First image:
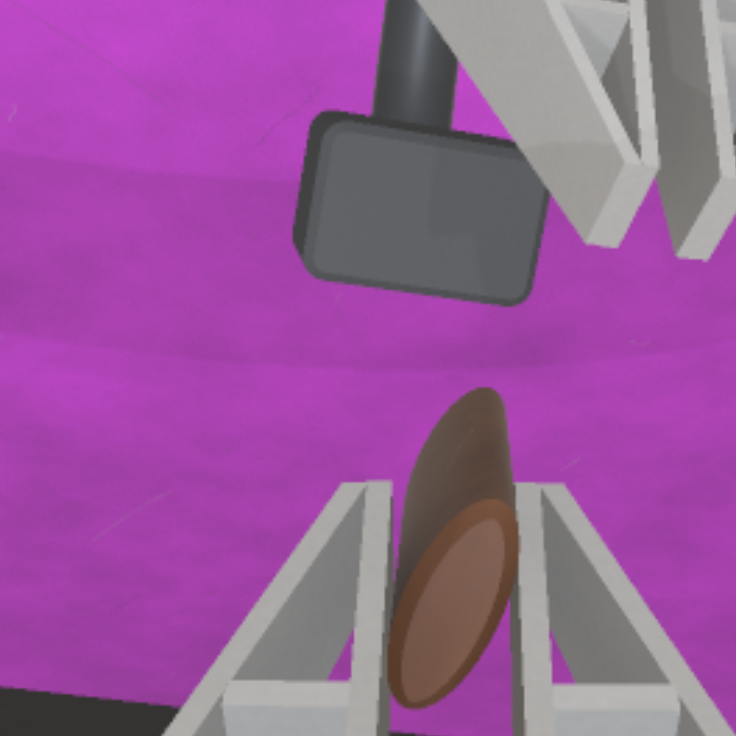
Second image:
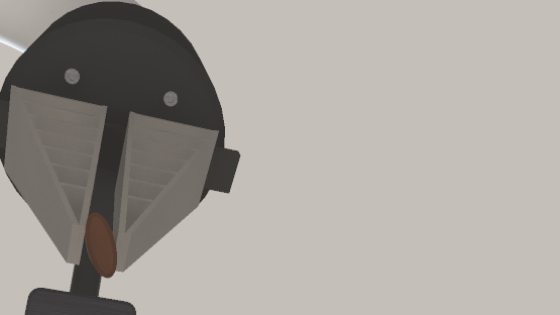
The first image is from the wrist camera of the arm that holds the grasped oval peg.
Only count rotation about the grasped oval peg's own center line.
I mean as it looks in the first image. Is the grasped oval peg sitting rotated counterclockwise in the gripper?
No
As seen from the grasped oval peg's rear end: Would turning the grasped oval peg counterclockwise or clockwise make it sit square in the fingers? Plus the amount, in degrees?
Counterclockwise, 23°
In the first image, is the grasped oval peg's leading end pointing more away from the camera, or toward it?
Away
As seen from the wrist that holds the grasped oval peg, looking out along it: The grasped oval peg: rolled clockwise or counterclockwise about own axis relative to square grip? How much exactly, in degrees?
Clockwise, 23°
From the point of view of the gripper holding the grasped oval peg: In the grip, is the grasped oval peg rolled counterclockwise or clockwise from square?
Clockwise
